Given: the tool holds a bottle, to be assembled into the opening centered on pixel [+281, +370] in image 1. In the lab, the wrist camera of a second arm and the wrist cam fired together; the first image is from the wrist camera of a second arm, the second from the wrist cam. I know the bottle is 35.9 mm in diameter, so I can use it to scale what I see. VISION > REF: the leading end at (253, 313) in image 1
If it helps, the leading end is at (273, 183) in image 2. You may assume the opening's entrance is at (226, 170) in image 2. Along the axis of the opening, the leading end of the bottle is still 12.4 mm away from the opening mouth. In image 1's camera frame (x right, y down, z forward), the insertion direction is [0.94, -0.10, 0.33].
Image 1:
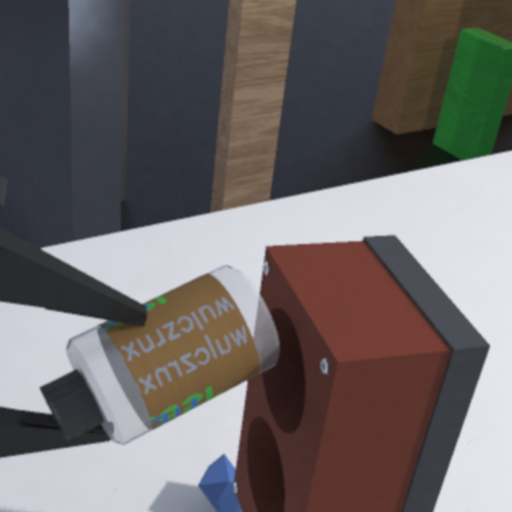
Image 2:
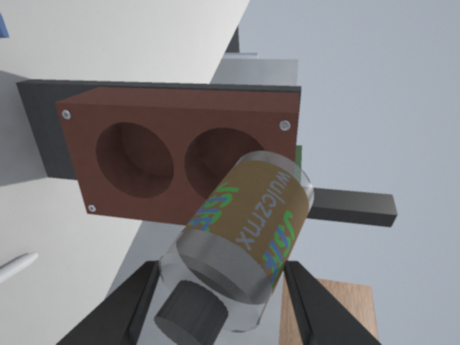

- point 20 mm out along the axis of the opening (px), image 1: (225, 376)
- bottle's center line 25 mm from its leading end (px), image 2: (248, 224)
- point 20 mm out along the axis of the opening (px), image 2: (216, 191)
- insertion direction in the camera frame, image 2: [0.20, -0.46, 0.87]
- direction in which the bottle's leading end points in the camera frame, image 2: [0.47, -0.59, 0.66]
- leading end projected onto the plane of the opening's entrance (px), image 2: (275, 170)
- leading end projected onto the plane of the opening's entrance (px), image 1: (289, 310)

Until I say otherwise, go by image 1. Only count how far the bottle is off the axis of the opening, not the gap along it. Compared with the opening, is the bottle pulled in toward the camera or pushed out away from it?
Pulled in

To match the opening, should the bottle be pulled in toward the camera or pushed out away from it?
Pushed out

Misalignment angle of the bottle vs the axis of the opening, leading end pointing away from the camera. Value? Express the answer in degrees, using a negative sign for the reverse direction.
-1

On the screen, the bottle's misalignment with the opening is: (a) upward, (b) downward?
(a) upward

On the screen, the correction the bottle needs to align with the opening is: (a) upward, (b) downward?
(b) downward

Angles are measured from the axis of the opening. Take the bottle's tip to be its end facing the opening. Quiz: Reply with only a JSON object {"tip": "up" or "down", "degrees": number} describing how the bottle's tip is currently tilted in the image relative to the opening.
{"tip": "up", "degrees": 21}

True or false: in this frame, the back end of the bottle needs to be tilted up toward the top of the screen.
True

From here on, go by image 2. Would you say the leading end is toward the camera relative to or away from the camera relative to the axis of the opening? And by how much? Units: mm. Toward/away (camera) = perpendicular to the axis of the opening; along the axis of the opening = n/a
toward, 7.6 mm

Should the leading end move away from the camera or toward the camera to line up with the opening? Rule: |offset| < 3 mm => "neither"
away
